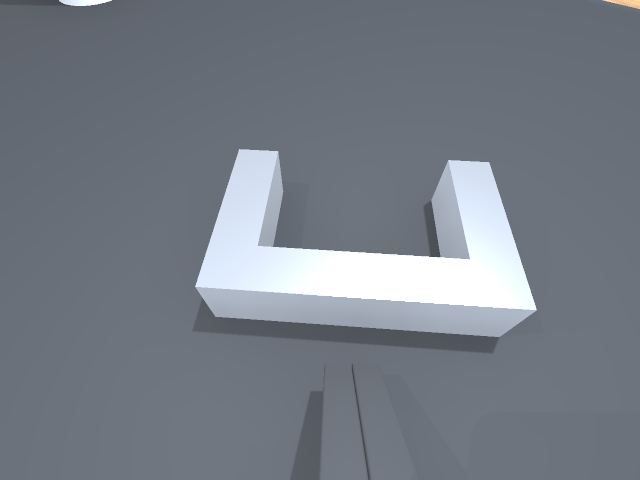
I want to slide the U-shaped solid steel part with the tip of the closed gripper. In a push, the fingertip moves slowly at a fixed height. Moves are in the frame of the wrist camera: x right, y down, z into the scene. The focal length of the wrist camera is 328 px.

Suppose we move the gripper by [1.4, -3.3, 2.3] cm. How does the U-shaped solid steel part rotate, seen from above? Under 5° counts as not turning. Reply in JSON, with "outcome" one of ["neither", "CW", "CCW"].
{"outcome": "CCW"}
